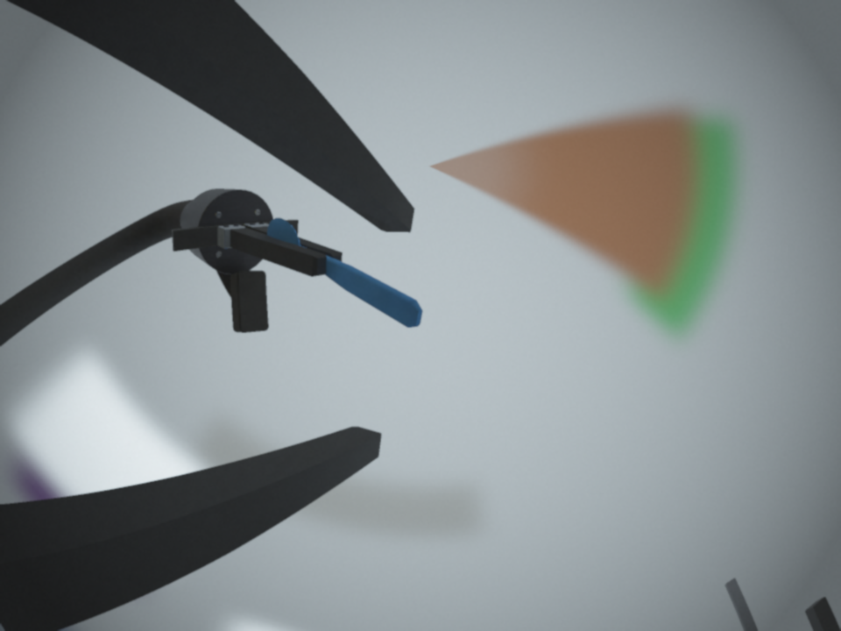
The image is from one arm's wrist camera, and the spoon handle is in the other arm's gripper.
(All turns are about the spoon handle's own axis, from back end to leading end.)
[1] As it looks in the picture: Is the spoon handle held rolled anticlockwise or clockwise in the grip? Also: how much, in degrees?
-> 5 degrees anticlockwise
